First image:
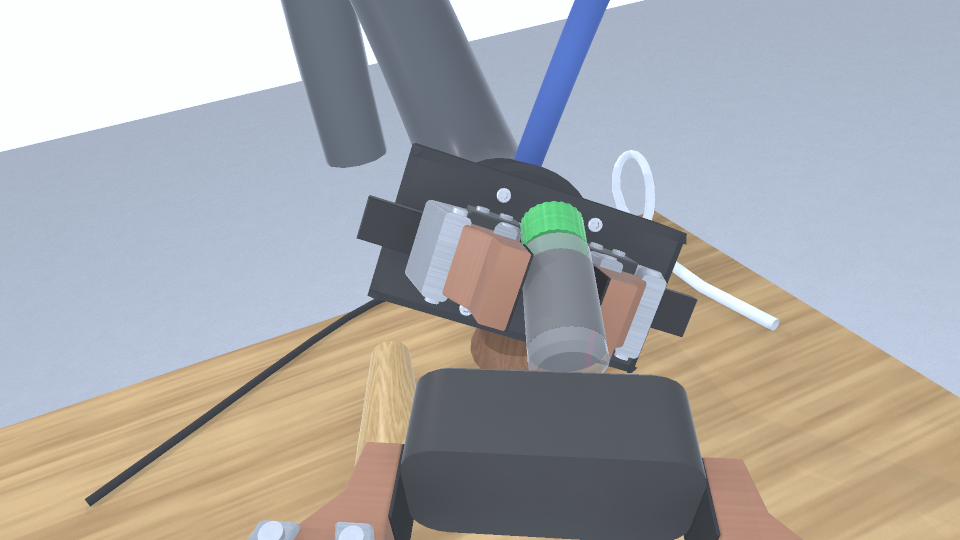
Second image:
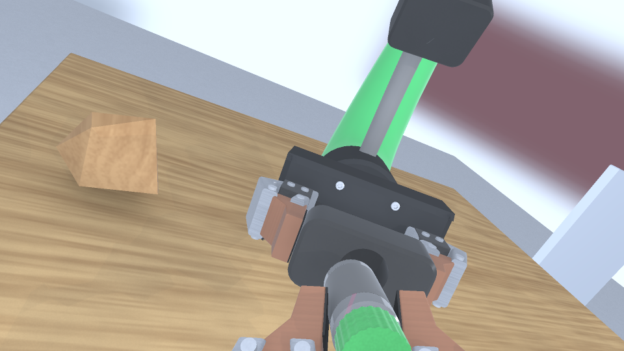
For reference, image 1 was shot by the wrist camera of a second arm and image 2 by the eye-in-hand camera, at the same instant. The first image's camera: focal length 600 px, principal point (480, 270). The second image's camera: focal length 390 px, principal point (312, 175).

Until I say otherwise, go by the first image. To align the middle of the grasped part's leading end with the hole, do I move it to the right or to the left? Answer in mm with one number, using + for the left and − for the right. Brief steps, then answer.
Leading end at (569, 370), hole at (546, 410)
Gap along the axis ≈ 12.7 mm
Pushed straight in, it lands at (571, 412)
Its miss has a component of 25.3 px to the right
Scale that way ≈ 4.32 px/mm
Offset = 25.3 / 4.32 = 5.9 mm
So: +5.9
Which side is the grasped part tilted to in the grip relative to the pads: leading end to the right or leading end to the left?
Right
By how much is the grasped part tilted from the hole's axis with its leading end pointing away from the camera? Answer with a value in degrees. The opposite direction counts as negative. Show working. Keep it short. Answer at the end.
Leading end at (569, 370)
50 mm back along its center line: (552, 231)
If it were straight, that would be at (563, 246)
The difference has a component of 16.5 px nearer to the camera
At about 2.57 px/mm, that's 16.5 / 2.57 = 6.4 mm
Its back end leans asin(6.4 / 50) = 7° that way, so its leading end points further from the camera
So: +7
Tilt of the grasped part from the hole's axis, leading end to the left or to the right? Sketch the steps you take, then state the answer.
Leading end at (569, 370)
50 mm back along its center line: (552, 231)
If it were straight, that would be at (563, 246)
The difference has a component of 10.9 px to the left
At about 3.26 px/mm, that's 10.9 / 3.26 = 3.3 mm
Its back end leans asin(3.3 / 50) = 4° that way, so its leading end points to the right
So: Right
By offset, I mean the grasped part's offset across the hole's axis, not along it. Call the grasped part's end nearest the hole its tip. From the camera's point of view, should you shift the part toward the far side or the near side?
The near side
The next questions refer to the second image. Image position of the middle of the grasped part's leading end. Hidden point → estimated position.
(349, 283)
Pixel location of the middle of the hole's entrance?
(362, 272)
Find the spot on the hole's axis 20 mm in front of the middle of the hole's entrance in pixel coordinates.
(365, 296)
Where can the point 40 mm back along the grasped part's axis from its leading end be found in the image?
(367, 336)
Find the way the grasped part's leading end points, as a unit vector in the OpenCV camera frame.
[-0.03, -0.11, 0.99]
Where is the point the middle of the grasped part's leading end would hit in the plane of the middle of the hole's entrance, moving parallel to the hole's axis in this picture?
(349, 268)
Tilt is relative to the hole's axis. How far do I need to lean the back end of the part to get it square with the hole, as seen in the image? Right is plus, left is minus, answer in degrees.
-7°
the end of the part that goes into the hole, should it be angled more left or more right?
right
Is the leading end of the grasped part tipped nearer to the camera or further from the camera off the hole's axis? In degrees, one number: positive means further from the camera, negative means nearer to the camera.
+5
